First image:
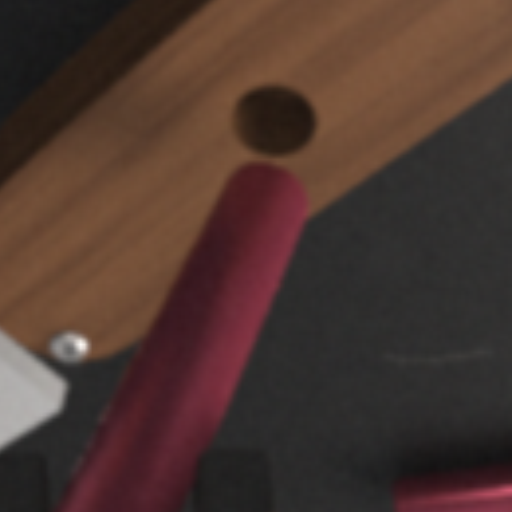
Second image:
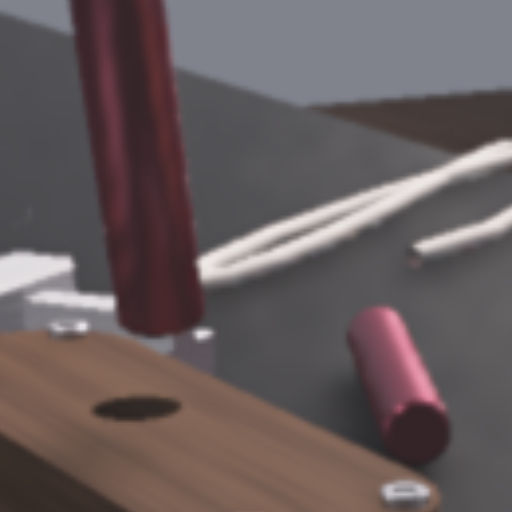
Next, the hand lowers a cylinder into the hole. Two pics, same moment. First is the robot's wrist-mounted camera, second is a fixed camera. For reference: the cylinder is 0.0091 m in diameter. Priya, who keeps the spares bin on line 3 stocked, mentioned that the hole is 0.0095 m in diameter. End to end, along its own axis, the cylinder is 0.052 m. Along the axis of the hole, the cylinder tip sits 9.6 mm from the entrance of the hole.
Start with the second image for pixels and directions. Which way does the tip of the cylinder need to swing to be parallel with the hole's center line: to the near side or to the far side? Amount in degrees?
11 deg to the near side

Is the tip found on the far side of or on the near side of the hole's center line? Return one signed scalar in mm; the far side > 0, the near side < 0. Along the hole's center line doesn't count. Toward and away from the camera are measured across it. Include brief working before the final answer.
The second image: tip at (162, 321), hole at (136, 408)
The first image: tip at (267, 195), hole at (273, 121)
Let g be the gap along the axis, d the offset away from the second image's camera, and s the offset to the right in the second image
s ≈ 3.1 mm
In the second image it looks 8.8 mm out along the axis: 0.96 g + 0.28 d = 8.8
In the first image it looks -0.1 mm across the axis (right is positive): 0.93 d + 0.38 s = -0.1
Solving: g = 9.6 mm, d = -1.4 mm
So: -1.4

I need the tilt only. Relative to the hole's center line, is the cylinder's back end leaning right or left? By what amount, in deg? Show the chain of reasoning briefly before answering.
Tip at (162, 321)
30 mm back along its center line: (122, 40)
If it were straight, that would be at (146, 26)
The difference has a component of 24.7 px left
At about 10.38 px/mm, that's 24.7 / 10.38 = 2.4 mm
Its back end leans asin(2.4 / 30) = 5° that way, so its tip points right
So: 5 deg left
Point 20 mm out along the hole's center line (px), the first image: (265, 228)
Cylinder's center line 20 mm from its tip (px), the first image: (212, 311)
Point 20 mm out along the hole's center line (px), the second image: (126, 220)
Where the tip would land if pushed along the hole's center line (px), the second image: (166, 410)
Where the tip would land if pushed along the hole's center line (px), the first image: (271, 147)
